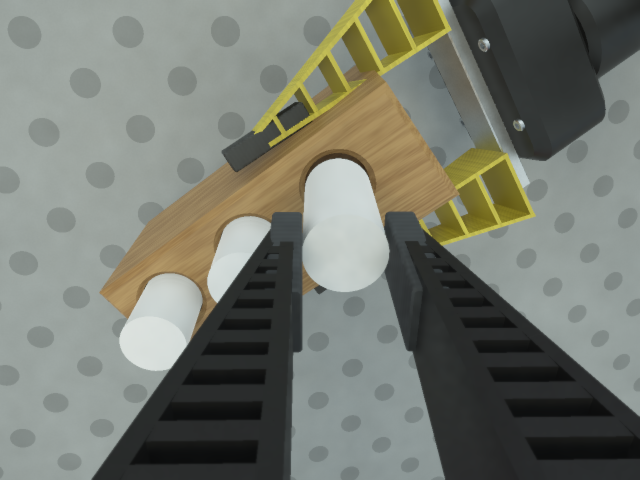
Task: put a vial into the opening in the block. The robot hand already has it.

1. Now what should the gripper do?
It's lined up and straight, so guide it straight in.
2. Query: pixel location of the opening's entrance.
(337, 186)
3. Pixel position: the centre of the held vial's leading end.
(337, 189)
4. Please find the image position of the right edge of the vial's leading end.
(366, 184)
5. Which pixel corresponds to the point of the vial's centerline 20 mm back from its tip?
(340, 212)
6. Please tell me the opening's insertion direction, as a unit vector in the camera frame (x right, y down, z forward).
[-0.02, -0.42, 0.91]
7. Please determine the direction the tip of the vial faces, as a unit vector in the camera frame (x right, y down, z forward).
[0.01, -0.43, 0.90]
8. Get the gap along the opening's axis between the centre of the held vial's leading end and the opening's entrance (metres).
0.0033
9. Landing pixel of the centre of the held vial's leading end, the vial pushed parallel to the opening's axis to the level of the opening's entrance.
(337, 186)
